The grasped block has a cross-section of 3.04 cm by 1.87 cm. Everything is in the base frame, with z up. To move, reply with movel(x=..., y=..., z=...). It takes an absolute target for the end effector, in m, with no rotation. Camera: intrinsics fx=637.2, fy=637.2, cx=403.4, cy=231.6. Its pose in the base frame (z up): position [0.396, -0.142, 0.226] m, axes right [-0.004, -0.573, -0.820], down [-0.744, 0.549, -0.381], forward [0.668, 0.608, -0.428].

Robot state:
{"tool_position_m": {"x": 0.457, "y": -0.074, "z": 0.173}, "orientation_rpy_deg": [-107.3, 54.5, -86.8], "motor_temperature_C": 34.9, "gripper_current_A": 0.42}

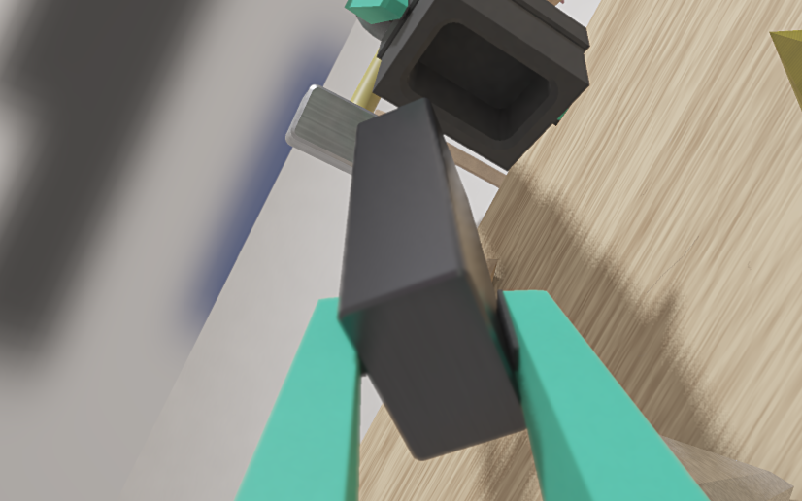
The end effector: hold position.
movel(x=0.457, y=-0.074, z=0.173)
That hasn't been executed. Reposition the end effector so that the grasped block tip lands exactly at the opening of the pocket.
movel(x=0.491, y=-0.083, z=0.157)
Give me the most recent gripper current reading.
0.42 A
